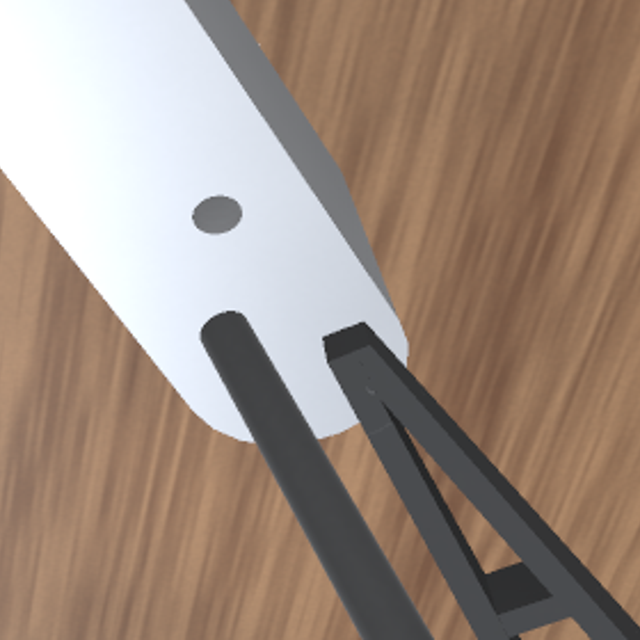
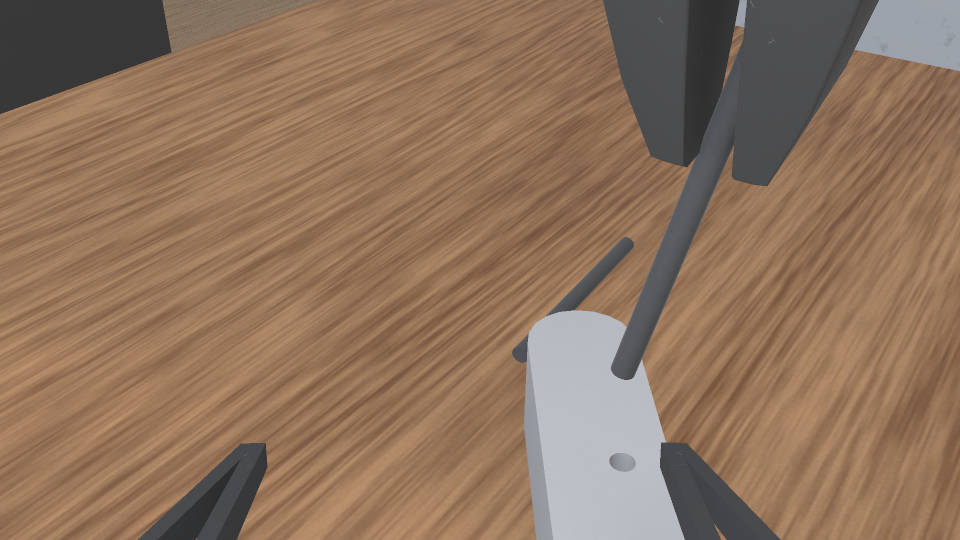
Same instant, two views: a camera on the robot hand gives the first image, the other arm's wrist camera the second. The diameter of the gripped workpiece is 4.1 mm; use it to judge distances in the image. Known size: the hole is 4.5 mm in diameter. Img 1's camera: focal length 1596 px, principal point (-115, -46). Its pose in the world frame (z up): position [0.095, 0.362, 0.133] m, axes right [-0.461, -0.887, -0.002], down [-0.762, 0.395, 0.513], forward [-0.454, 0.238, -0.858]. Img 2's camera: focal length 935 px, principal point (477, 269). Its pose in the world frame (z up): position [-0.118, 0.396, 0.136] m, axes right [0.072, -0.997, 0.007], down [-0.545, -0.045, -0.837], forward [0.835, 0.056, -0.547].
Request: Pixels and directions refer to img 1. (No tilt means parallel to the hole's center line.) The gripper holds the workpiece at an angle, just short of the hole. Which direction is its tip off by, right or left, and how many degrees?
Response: Left, 12 degrees

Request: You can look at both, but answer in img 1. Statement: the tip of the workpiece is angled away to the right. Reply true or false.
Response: false

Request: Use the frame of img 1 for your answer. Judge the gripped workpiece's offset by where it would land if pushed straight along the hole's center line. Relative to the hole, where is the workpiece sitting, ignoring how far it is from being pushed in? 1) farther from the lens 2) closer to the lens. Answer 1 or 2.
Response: 2
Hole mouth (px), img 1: (217, 215)
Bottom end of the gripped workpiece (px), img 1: (223, 330)
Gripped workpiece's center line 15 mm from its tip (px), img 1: (305, 475)
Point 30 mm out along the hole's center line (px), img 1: (289, 481)
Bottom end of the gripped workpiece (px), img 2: (622, 370)
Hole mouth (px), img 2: (622, 462)
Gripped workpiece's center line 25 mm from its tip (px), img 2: (672, 251)
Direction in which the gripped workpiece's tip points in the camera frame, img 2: [-0.19, 0.76, 0.62]
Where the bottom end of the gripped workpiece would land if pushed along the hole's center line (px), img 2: (613, 447)
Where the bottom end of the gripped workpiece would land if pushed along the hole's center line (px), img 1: (189, 193)
